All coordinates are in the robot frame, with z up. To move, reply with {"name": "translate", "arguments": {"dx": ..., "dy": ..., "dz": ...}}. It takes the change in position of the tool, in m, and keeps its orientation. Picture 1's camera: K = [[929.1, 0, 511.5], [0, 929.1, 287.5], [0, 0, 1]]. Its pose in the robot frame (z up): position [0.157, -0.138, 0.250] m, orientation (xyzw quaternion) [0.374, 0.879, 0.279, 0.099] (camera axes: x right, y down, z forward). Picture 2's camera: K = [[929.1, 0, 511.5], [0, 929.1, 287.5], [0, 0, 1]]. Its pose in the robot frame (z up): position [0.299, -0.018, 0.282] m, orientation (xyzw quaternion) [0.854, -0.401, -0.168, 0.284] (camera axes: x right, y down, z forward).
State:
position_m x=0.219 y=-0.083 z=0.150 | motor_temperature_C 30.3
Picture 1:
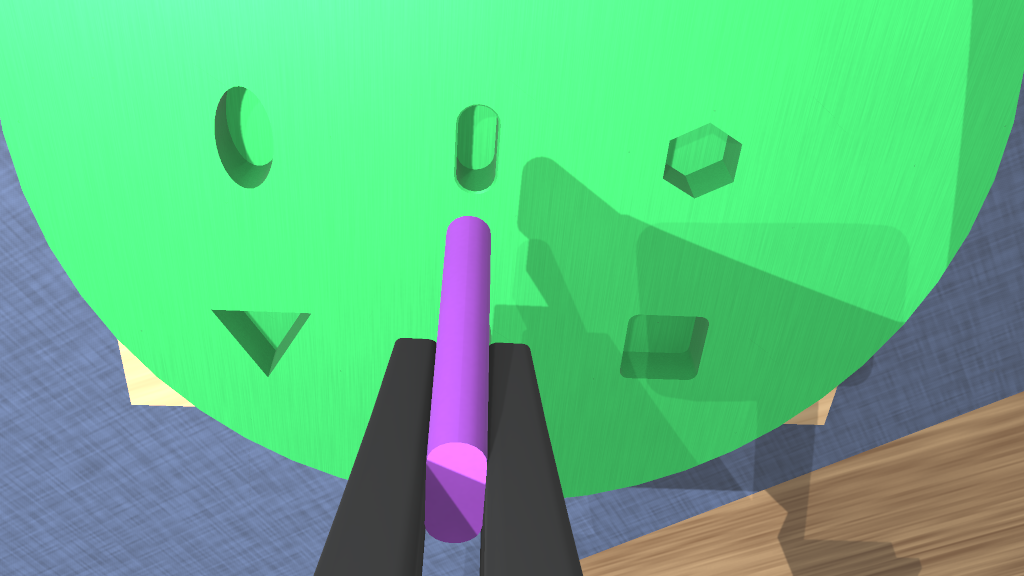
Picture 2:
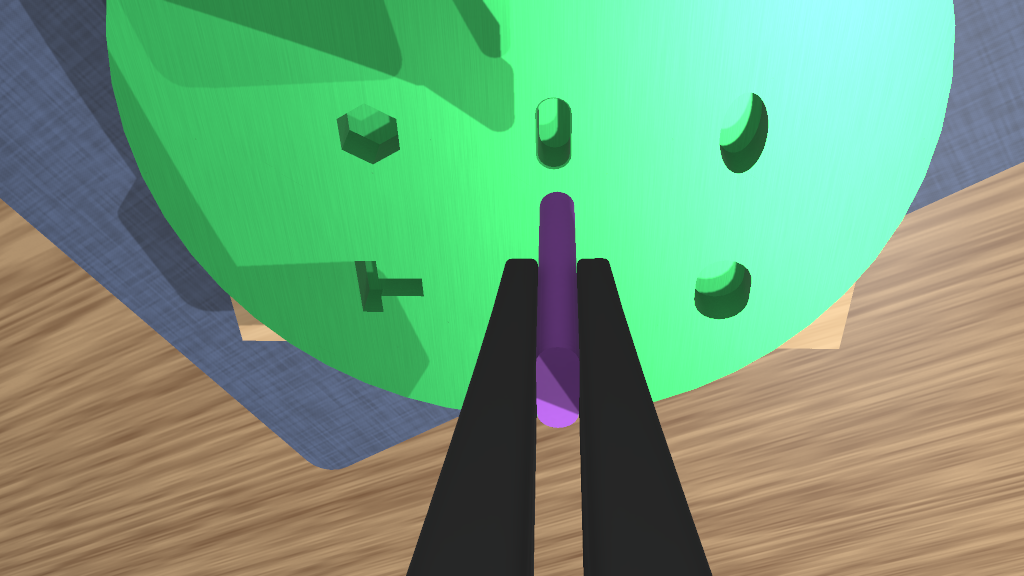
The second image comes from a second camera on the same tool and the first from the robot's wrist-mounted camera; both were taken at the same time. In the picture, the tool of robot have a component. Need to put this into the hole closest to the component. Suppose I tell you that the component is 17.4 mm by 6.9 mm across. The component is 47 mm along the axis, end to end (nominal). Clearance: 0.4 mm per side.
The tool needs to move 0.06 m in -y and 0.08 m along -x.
{"name": "translate", "arguments": {"dx": -0.080, "dy": -0.060, "dz": 0.000}}
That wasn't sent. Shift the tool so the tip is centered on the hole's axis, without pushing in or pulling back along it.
{"name": "translate", "arguments": {"dx": -0.001, "dy": 0.001, "dz": 0.000}}
